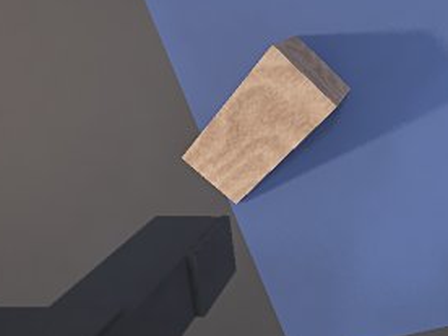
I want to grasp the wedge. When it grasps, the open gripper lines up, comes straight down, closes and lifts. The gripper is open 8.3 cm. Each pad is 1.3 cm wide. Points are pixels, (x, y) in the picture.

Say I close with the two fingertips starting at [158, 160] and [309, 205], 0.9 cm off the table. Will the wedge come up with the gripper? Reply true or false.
false
